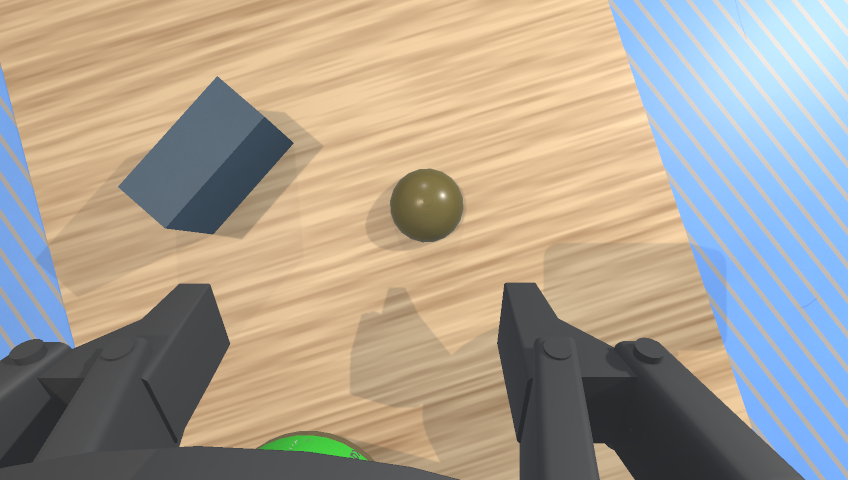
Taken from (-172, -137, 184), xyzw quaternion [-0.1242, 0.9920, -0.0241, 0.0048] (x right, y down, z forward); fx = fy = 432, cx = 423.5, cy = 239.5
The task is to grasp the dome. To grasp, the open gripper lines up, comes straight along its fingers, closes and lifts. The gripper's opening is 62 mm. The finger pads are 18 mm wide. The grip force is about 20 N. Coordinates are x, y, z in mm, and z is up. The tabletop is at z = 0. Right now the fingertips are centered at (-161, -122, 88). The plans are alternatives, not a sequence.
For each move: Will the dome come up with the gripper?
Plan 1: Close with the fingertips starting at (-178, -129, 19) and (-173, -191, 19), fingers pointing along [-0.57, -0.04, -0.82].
No
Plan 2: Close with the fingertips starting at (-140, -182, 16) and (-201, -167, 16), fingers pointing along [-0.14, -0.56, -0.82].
No
